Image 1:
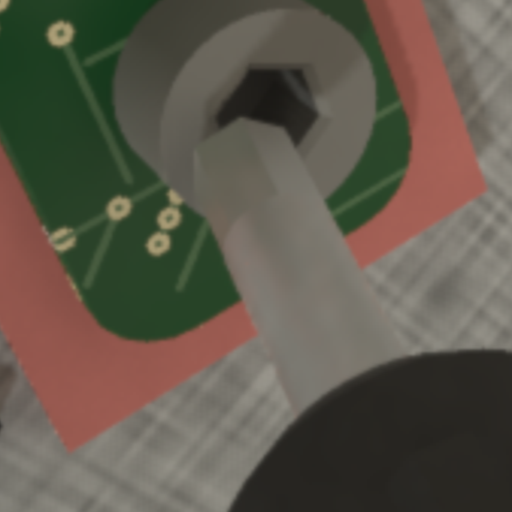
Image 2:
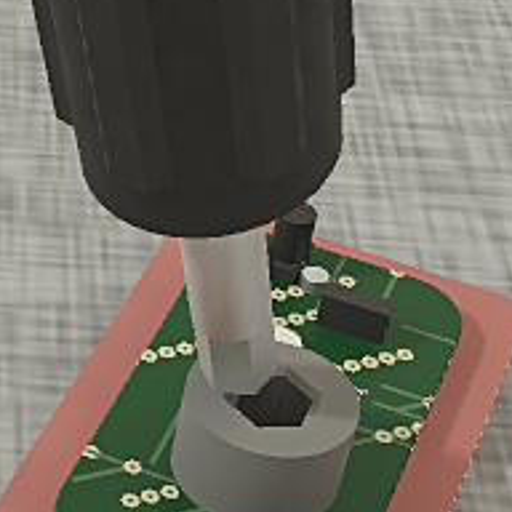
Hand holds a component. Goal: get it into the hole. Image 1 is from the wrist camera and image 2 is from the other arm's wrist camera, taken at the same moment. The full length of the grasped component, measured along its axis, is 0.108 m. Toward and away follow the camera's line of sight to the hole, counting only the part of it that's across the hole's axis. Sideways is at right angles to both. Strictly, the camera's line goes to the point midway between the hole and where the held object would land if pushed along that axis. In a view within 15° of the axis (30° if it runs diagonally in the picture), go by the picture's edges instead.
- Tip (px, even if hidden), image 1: x=237, y=154
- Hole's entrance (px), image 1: x=272, y=119
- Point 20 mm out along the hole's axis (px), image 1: x=385, y=211
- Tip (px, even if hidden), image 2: x=239, y=370
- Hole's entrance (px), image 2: x=272, y=396
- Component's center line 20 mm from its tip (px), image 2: x=223, y=247
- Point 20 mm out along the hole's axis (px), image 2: x=309, y=251
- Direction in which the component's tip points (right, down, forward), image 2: [0.24, 0.59, 0.77]
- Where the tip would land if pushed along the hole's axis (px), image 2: x=236, y=384
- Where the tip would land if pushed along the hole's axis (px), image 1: x=227, y=145
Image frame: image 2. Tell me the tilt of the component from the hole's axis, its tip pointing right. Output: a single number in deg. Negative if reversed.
12
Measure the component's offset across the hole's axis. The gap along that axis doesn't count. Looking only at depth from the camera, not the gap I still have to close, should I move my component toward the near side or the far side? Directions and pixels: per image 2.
Toward the near side.
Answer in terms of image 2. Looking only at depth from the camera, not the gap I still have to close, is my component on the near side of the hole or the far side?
It's on the far side.
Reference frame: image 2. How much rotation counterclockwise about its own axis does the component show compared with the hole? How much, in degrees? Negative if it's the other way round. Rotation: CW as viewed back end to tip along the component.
-16
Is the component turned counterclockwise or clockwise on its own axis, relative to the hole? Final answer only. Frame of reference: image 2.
Clockwise
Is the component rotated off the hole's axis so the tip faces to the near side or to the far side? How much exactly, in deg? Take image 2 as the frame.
13° to the far side
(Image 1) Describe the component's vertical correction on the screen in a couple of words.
Move it up
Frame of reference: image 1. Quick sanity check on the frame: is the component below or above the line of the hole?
Below
